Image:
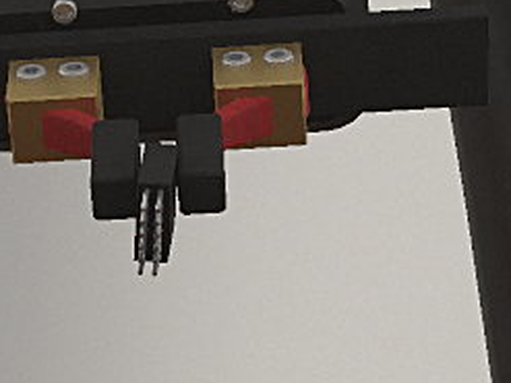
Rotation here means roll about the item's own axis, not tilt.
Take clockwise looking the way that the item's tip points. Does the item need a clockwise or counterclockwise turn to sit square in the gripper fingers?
Clockwise
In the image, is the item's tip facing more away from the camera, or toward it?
Toward
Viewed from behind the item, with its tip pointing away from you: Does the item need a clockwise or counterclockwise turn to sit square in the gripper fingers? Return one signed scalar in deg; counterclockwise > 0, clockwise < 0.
-6
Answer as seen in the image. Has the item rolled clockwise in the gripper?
Yes
